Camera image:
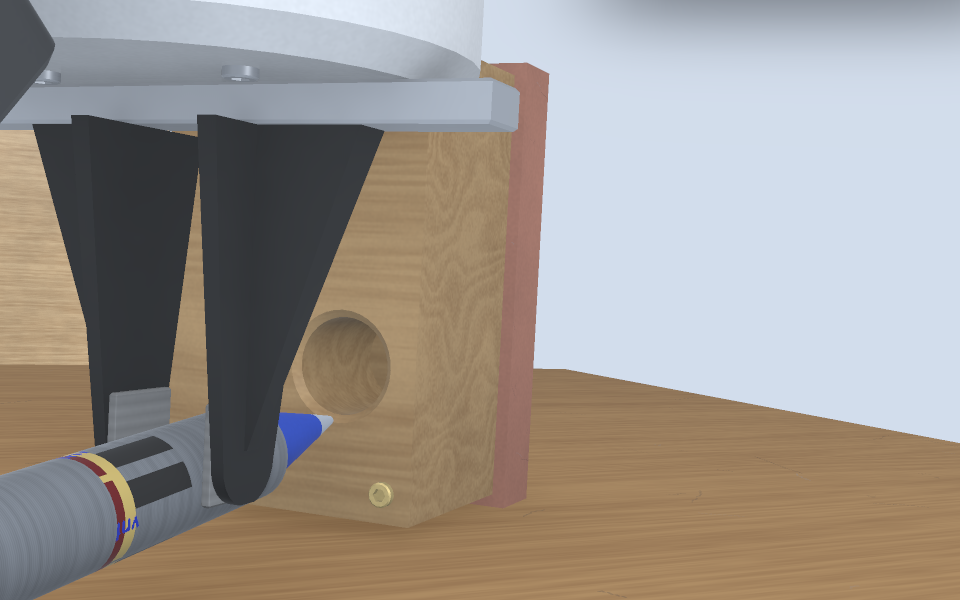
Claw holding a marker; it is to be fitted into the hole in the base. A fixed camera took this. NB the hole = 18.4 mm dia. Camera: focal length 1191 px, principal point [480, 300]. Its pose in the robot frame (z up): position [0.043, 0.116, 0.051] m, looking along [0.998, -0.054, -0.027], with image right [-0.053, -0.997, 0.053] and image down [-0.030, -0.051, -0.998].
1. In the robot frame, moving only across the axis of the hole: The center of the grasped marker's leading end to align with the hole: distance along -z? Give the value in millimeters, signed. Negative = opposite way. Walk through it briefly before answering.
Move toward the bottom of the picture ≈ -9.6 mm, along [-0.10, -0.19, -0.98]
Move to the far side ≈ -2.3 mm, along [0.43, 0.87, -0.22]
z: -9.6 × -0.98 + -2.3 × -0.22 = 9.9 mm
Answer: -9.9
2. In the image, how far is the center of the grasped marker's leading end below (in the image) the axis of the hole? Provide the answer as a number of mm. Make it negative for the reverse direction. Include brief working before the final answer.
Leading end at [329, 420], hole at [340, 366]
Gap along the axis ≈ 2.7 mm
Pushed straight in, it lands at [336, 418]
Its miss has a component of 51.3 px toward the bottom of the picture
Scale that way ≈ 5.36 px/mm
Offset = 51.3 / 5.36 = 9.6 mm
Answer: +9.6
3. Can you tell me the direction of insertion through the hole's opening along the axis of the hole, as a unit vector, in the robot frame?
[0.90, -0.44, 0.00]
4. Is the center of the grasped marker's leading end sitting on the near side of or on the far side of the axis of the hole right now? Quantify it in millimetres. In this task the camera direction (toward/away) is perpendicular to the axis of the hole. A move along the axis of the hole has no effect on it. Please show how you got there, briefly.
Leading end at [329, 420], hole at [340, 366]
Gap along the axis ≈ 2.7 mm
Pushed straight in, it lands at [336, 418]
Its miss has a component of 10.7 px to the far side
Scale that way ≈ 4.65 px/mm
Offset = 10.7 / 4.65 = 2.3 mm
Answer: far side, 2.3 mm
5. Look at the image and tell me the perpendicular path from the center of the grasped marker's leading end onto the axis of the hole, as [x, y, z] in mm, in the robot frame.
[-0.1, -0.1, 9.8]
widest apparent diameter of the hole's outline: 99 px
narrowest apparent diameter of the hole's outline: 85 px
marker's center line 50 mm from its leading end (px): [159, 483]
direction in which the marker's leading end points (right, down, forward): [0.38, -0.09, 0.92]
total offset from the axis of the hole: 9.8 mm
